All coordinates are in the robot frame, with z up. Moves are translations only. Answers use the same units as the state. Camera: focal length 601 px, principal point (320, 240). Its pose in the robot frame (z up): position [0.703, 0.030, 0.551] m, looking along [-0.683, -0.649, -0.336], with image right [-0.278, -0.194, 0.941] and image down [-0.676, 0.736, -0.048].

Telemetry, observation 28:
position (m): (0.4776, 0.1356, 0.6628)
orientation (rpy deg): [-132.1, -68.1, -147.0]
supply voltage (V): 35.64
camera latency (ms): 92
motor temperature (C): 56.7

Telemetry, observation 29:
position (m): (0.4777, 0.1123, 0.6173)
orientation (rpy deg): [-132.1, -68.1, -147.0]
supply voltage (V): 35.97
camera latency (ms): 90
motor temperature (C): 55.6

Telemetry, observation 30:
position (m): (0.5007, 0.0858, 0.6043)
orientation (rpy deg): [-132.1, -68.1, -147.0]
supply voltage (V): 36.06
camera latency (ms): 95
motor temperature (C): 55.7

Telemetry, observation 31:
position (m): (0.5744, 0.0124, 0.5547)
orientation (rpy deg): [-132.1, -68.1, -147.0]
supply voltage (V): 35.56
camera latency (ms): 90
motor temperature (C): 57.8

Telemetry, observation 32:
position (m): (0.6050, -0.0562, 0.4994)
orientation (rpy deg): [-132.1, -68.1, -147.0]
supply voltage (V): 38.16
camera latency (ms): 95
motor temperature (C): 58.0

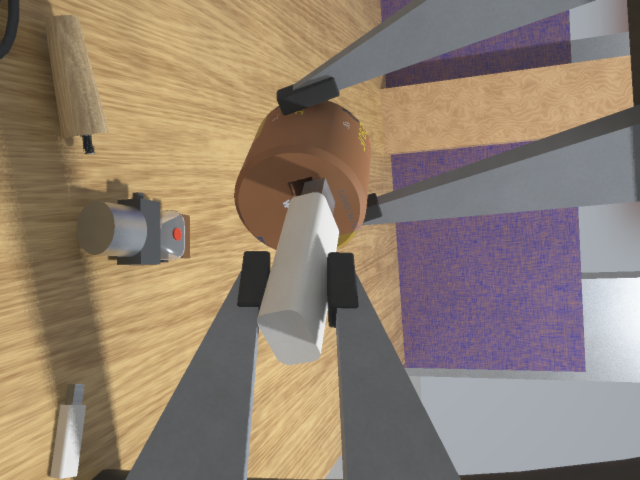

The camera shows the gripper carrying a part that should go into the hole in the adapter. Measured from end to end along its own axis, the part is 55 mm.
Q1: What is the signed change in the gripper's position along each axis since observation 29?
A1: (0.1273, -0.1685, -0.1179)
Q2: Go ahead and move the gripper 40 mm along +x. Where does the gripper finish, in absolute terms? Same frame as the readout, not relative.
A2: (0.6450, -0.0562, 0.4994)
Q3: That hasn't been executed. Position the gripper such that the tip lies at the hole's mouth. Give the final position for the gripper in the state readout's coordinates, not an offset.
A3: (0.6045, -0.0561, 0.4949)
